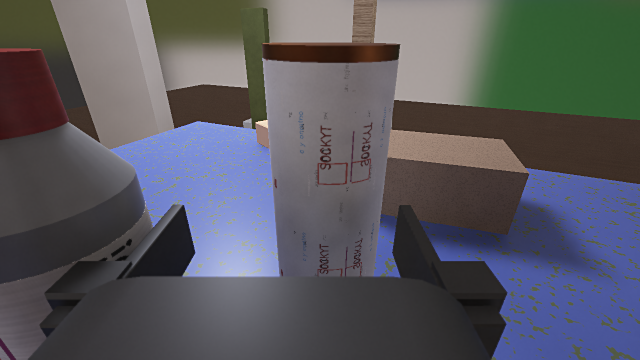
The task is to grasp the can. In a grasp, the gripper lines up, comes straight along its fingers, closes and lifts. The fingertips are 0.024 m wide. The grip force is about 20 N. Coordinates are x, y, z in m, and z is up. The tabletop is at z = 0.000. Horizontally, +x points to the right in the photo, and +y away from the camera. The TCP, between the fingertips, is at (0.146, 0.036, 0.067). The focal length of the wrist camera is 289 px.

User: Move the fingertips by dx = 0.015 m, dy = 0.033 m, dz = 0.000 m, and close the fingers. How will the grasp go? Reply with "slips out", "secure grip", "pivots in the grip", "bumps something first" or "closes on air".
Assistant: secure grip

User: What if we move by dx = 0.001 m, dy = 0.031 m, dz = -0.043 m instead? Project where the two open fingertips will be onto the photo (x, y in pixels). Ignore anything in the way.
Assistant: (229, 259) and (375, 259)

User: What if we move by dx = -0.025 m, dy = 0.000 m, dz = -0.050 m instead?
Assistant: (158, 316) and (331, 316)

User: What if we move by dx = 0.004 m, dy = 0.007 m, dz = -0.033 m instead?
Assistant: (217, 278) and (390, 278)
